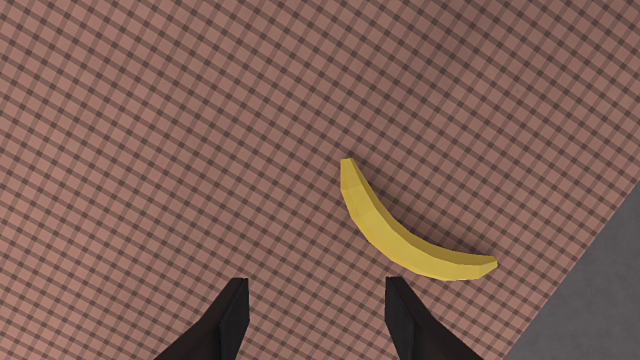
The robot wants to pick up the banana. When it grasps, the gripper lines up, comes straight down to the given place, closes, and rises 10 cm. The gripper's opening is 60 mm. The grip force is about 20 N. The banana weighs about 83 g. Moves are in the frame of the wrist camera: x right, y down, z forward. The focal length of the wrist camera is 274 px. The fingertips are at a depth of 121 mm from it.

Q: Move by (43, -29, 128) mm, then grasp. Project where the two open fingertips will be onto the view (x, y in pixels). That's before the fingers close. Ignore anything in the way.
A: (333, 206) and (398, 205)

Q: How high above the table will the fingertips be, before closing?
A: 9 mm

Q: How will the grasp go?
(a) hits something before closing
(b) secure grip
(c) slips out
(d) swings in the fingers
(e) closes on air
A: b
